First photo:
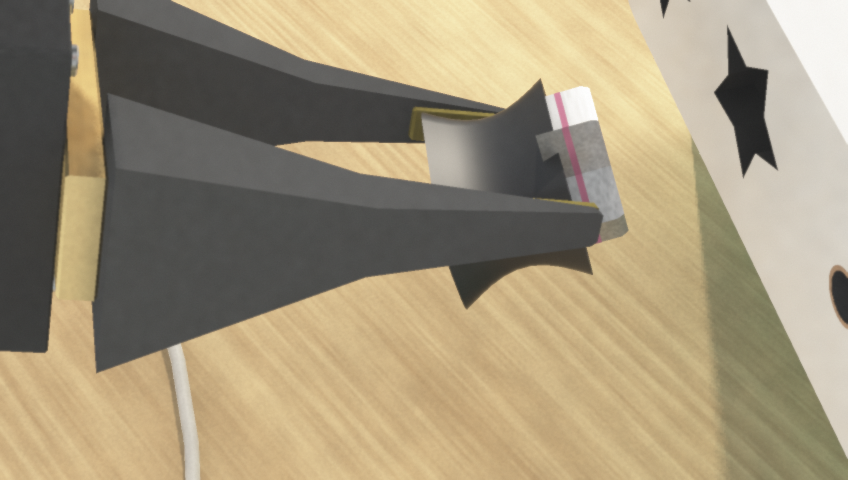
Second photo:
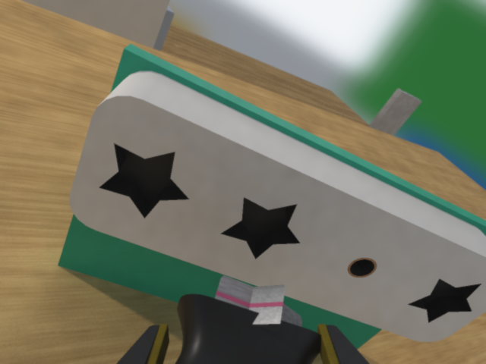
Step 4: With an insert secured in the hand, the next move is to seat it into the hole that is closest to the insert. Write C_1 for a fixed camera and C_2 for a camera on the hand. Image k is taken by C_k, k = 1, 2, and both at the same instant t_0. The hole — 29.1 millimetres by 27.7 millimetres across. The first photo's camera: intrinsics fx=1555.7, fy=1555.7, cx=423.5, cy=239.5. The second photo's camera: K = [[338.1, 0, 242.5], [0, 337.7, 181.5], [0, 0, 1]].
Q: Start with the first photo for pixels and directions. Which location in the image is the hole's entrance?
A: (745, 107)
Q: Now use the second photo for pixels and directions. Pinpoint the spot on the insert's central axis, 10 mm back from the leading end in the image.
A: (248, 333)
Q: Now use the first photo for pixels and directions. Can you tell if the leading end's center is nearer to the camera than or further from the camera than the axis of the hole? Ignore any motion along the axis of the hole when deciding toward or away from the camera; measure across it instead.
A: further
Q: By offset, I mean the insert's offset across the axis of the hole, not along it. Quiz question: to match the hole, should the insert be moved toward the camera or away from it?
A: Toward it
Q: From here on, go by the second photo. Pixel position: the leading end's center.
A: (254, 300)
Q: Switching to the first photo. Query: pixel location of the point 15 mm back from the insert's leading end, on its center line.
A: (529, 184)
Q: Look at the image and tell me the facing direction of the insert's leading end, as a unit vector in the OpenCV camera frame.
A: [0.96, -0.27, -0.12]
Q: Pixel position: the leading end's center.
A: (609, 161)
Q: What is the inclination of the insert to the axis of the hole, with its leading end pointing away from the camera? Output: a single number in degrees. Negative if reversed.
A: -15
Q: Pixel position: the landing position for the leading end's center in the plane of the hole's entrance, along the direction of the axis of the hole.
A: (738, 134)
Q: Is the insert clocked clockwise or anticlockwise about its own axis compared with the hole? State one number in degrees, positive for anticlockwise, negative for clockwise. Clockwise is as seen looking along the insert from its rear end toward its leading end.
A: +12
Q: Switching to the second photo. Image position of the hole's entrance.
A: (263, 228)
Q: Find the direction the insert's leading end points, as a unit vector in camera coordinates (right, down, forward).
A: [0.21, -0.67, 0.71]
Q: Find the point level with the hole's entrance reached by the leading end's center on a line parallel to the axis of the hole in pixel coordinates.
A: (252, 242)
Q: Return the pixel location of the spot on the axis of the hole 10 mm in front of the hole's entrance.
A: (264, 249)
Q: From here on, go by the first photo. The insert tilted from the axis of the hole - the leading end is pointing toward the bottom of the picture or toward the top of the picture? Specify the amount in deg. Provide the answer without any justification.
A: 4 degrees up
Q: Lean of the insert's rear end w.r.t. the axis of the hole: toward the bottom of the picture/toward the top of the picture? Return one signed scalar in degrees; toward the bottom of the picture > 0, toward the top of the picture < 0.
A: +4
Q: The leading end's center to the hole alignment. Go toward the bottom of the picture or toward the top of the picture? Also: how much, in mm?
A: 4.4 mm up
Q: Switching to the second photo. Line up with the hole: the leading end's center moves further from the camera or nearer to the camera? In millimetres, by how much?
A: 6.3 mm nearer
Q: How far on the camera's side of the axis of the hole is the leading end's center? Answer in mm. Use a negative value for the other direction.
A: -6.3
